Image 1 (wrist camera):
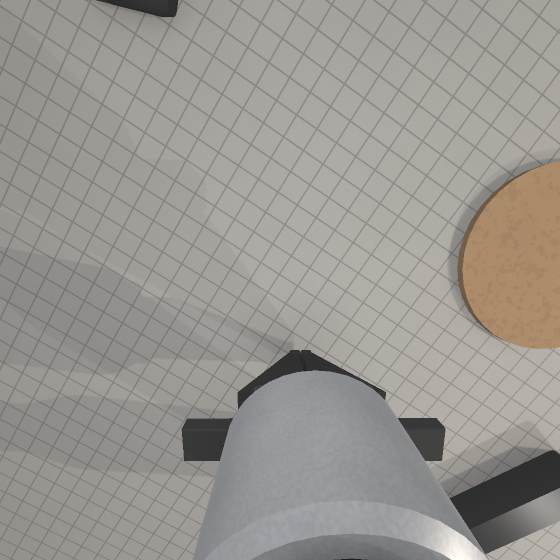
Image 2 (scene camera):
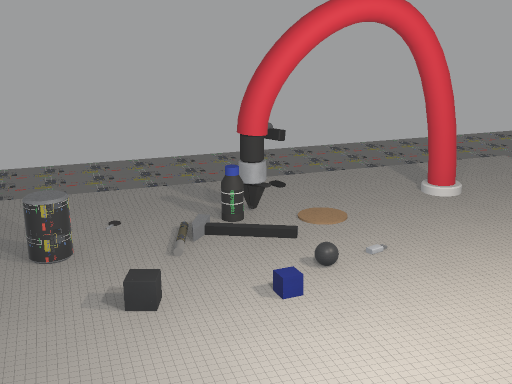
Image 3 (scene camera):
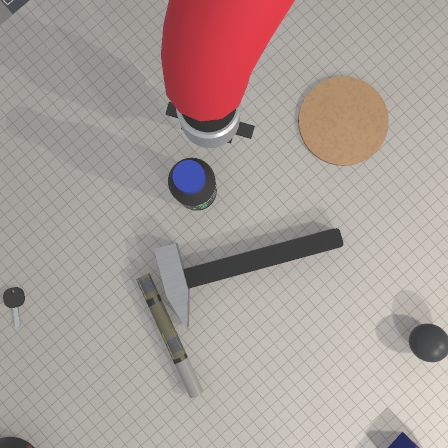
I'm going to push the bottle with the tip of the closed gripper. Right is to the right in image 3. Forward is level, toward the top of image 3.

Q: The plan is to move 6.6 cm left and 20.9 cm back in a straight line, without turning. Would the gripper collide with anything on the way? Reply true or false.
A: true
